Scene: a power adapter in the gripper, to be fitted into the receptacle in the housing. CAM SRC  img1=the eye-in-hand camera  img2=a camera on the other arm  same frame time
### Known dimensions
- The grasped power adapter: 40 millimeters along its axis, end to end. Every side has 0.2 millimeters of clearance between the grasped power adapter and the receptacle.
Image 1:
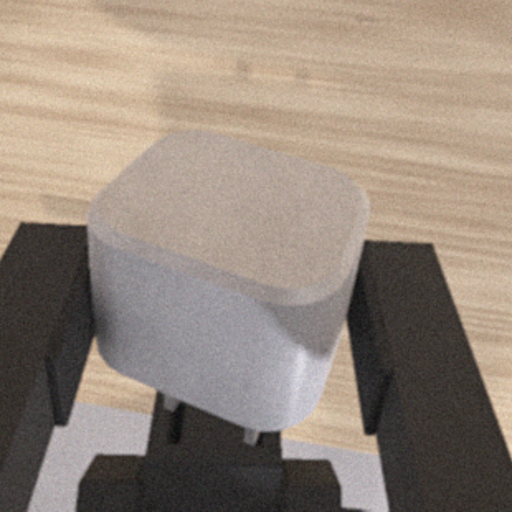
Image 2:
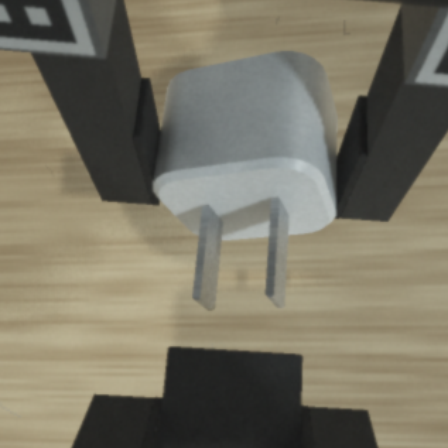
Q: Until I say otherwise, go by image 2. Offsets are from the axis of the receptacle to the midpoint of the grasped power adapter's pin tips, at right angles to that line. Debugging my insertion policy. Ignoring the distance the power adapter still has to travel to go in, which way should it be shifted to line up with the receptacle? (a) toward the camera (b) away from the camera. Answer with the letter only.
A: b
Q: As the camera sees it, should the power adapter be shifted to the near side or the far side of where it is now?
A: the far side
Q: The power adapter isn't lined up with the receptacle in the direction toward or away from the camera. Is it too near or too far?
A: Too near
